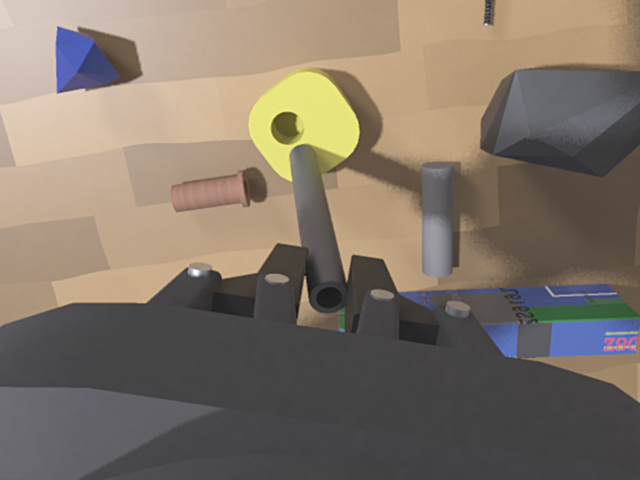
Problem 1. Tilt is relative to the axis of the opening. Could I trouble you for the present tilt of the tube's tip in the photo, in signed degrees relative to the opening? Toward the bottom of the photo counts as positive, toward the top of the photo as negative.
-10°
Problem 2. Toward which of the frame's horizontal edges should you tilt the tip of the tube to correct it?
Toward the bottom edge
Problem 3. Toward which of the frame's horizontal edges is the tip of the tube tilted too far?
Toward the top edge
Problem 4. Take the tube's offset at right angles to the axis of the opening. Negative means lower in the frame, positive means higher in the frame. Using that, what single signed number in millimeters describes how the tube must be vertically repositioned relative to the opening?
+9.7 mm
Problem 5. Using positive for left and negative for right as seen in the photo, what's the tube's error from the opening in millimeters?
-5.2 mm
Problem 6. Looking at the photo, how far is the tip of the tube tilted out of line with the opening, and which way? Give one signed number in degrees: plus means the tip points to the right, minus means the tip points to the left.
-6°
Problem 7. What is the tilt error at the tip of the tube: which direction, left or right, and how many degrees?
Left, 6°
